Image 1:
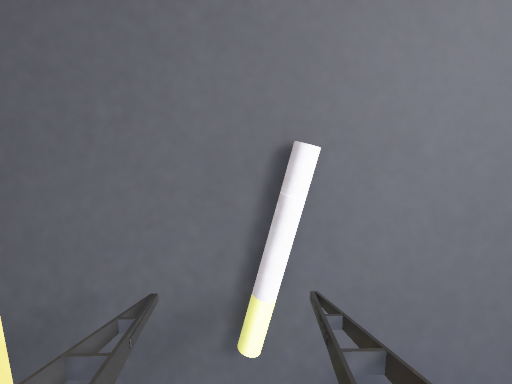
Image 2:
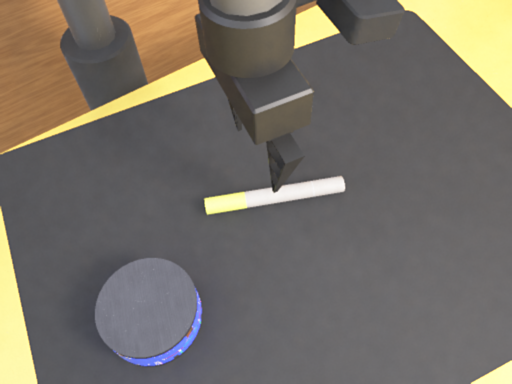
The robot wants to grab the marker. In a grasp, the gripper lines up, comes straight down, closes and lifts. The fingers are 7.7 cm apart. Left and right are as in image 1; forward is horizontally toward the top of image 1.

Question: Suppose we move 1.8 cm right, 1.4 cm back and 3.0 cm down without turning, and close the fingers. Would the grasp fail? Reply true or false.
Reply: true

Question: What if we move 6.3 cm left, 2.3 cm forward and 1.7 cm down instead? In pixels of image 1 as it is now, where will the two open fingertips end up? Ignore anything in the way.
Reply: (49, 243) and (190, 241)

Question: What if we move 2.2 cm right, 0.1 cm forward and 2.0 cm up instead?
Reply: (194, 320) and (368, 317)

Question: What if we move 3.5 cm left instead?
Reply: (89, 297) and (241, 295)

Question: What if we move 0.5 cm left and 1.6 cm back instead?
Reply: (150, 325) and (298, 322)

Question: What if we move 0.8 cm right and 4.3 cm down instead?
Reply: (191, 261) and (308, 260)
